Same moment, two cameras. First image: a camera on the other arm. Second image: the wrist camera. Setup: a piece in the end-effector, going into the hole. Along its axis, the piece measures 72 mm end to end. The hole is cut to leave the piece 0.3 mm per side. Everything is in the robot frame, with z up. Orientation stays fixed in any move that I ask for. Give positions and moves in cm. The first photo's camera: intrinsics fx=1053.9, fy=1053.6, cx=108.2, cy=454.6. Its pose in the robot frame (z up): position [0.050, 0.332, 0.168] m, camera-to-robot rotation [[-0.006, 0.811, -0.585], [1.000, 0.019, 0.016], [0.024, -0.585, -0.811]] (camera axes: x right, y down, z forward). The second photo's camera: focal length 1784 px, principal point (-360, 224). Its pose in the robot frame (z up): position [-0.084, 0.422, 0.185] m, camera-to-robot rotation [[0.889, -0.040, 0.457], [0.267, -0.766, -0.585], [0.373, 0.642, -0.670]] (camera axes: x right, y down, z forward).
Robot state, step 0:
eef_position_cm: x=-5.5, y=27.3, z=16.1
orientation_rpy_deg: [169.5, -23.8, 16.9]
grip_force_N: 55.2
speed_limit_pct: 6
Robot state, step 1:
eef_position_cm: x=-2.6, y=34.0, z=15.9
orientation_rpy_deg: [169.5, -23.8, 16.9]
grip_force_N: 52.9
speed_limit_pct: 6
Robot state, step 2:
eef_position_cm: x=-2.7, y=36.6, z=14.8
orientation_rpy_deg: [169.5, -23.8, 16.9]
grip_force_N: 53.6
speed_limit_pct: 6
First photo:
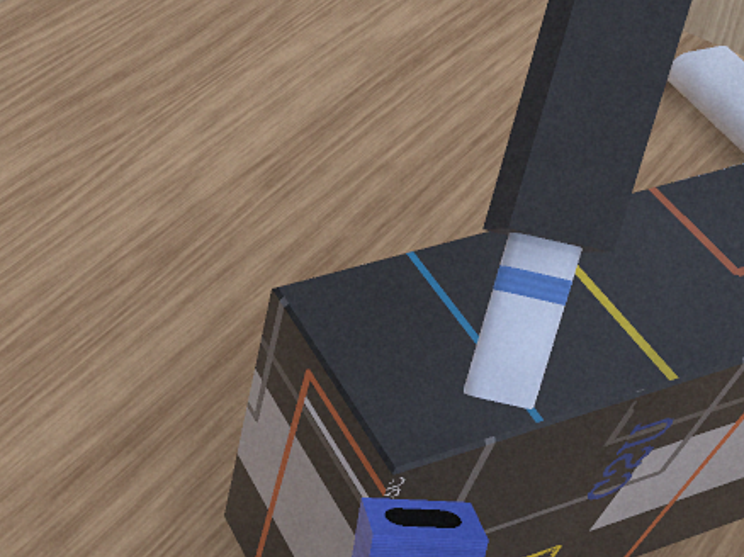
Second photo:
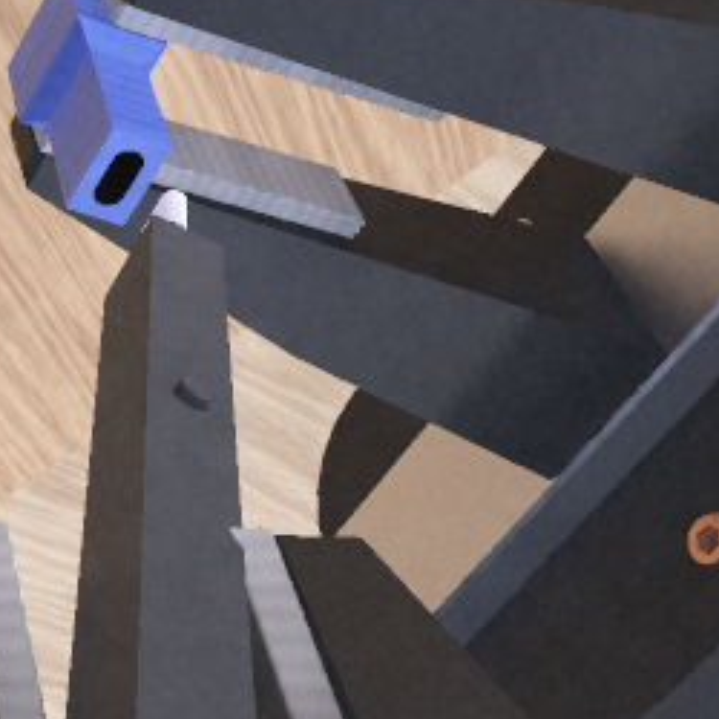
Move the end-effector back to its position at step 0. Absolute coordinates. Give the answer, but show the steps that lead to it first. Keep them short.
Now at x=-2.7, y=36.6, z=14.8
Move by x=-2.8, y=-9.3, z=1.3
x: -2.7 - 2.8 = -5.5
y: 36.6 - 9.3 = 27.3
z: 14.8 + 1.3 = 16.1
Final answer: x=-5.5, y=27.3, z=16.1
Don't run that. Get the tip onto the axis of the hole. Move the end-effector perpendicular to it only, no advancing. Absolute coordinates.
x=-2.7, y=36.3, z=14.8
